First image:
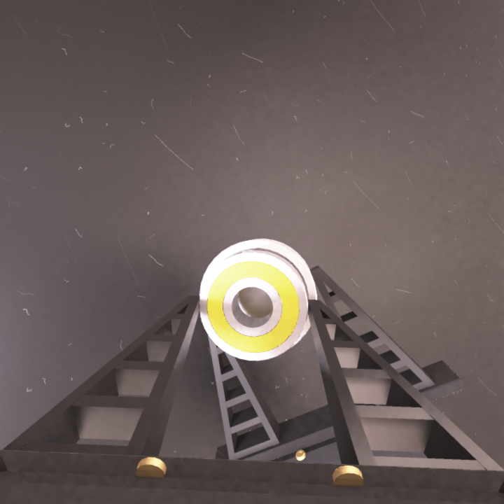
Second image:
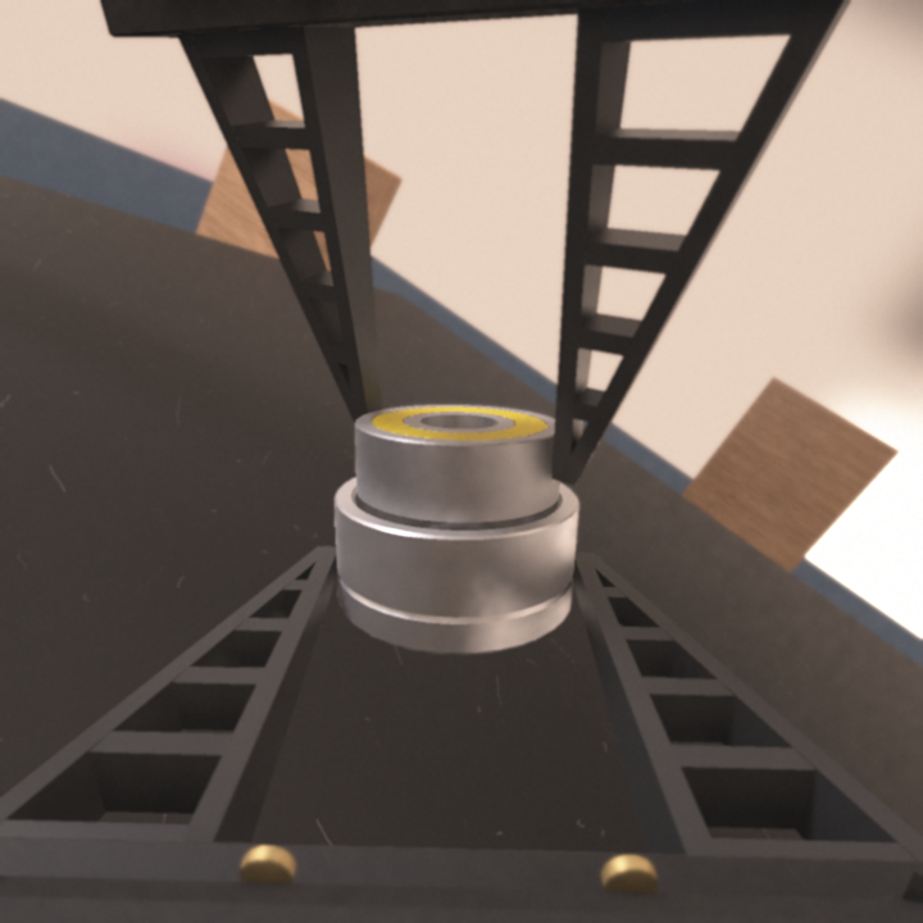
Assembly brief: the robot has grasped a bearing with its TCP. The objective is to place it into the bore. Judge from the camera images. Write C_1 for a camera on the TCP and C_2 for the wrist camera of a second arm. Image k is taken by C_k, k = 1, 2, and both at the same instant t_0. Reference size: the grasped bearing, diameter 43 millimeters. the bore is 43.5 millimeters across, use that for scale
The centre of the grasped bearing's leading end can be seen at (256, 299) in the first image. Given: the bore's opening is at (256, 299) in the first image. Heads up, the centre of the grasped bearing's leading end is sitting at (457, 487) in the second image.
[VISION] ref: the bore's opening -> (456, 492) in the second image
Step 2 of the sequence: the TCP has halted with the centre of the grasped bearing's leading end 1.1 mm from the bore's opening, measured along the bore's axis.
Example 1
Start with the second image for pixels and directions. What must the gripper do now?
It's lined up and straight, so guide it straight in.
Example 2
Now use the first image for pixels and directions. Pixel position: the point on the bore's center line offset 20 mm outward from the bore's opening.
(250, 310)
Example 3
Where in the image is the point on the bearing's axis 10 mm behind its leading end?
(253, 304)
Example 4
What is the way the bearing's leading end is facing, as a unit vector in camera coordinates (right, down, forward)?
[0.15, -0.07, 0.99]
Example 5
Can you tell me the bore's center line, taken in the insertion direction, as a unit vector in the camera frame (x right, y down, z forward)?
[0.15, -0.08, 0.99]
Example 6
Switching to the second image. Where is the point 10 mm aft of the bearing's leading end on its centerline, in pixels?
(458, 442)
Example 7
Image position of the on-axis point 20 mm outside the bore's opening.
(458, 400)
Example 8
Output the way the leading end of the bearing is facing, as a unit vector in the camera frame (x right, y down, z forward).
[-0.02, 0.97, 0.26]
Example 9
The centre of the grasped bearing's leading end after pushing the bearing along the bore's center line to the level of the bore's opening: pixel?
(457, 492)
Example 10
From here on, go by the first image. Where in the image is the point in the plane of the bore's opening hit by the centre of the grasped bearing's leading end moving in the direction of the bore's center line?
(256, 299)
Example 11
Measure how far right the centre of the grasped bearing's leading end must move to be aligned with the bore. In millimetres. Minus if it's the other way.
-0.2
